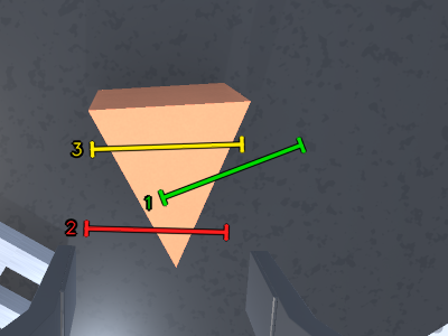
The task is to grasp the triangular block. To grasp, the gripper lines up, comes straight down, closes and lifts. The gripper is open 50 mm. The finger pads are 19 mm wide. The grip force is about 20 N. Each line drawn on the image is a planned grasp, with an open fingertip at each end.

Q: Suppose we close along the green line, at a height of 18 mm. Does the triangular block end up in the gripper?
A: No
